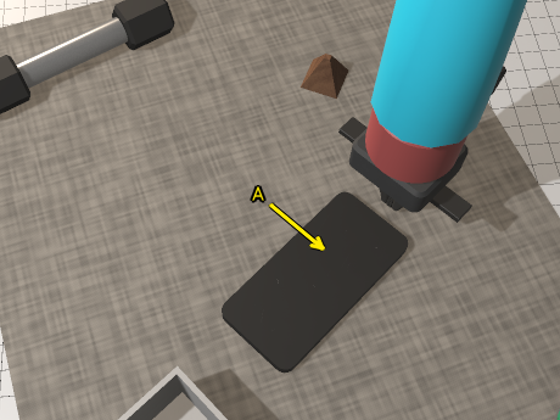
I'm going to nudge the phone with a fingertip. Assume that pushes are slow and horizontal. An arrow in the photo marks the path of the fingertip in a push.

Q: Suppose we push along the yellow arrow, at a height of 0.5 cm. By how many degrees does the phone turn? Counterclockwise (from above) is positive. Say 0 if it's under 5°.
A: -17
